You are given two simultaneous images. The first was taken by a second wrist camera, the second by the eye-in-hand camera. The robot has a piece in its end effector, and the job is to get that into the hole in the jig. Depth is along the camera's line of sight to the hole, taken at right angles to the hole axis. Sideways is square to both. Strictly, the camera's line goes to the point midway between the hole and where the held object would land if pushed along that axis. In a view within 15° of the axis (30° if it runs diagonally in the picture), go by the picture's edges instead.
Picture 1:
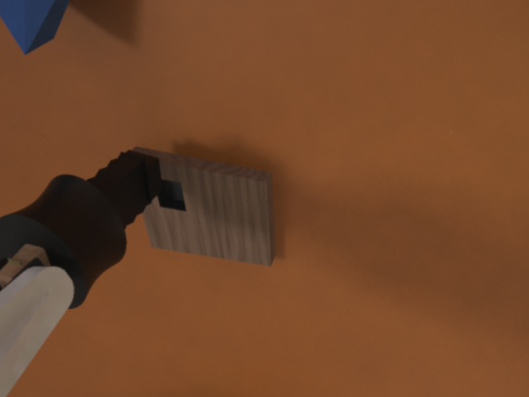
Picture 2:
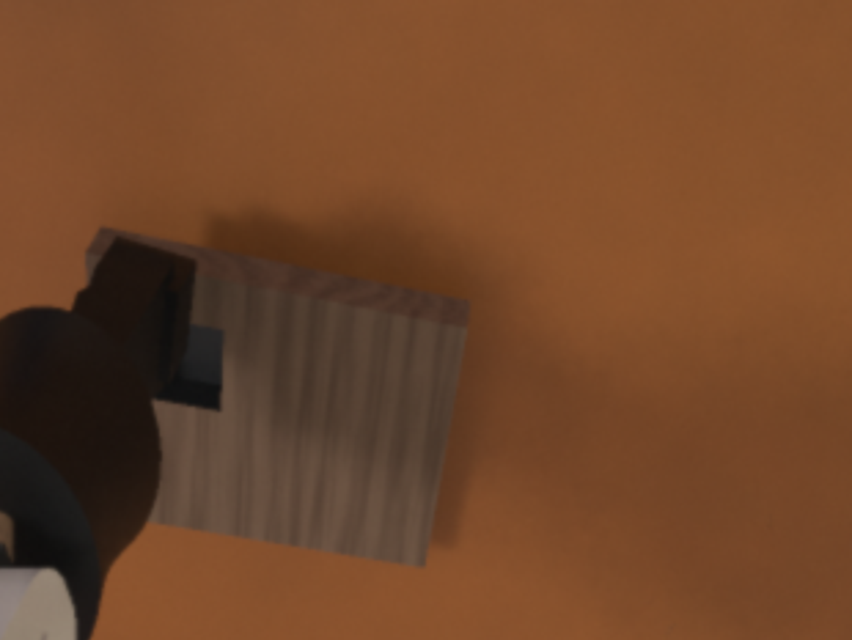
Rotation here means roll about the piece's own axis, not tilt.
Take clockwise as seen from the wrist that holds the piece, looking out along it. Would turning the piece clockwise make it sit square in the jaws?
No
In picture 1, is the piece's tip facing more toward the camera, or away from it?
Away
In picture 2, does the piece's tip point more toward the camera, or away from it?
Away
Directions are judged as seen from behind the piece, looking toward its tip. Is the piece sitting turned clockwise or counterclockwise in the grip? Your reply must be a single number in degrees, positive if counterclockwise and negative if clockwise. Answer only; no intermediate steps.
-16
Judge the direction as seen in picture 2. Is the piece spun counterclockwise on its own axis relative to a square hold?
No
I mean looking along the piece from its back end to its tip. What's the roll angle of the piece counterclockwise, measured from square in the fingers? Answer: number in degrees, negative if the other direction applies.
-16
